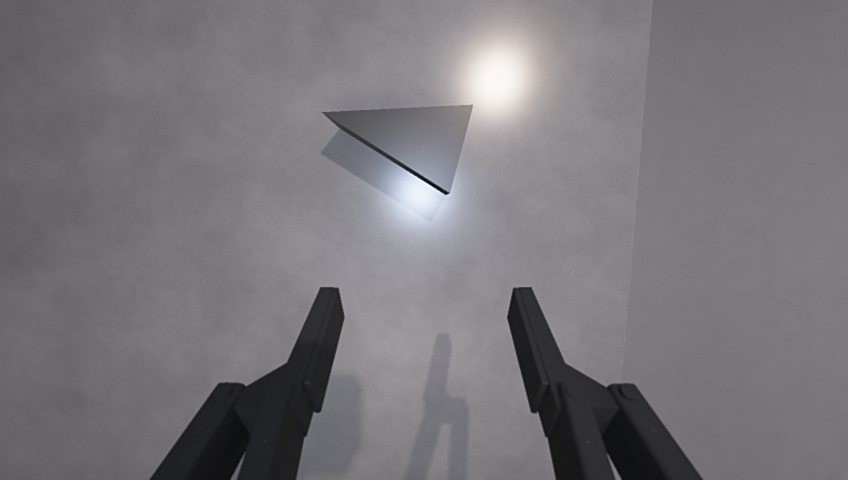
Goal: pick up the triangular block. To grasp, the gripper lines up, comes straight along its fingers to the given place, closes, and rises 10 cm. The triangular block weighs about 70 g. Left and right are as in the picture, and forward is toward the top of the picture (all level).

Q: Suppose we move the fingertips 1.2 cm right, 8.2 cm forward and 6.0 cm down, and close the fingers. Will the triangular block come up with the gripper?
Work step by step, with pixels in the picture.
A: Open fingertips: [386, 126] and [508, 126]
Their height above the table: 3.9 cm
Way in: a finger hits the triangular block at [374, 144].
Answer: No
